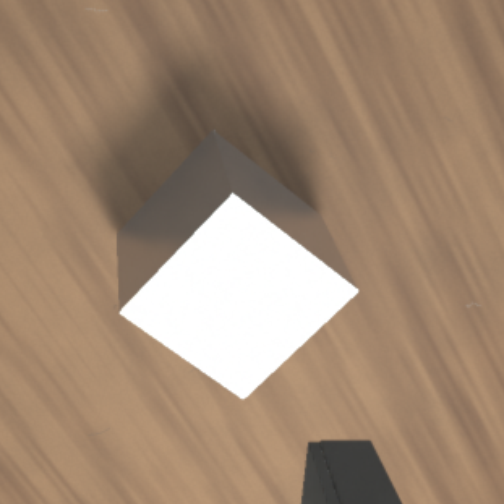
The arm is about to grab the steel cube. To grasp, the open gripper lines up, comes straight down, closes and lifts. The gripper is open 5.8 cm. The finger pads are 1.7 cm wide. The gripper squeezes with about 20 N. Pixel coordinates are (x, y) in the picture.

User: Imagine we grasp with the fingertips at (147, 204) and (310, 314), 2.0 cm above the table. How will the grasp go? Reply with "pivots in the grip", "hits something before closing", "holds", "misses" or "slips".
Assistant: holds
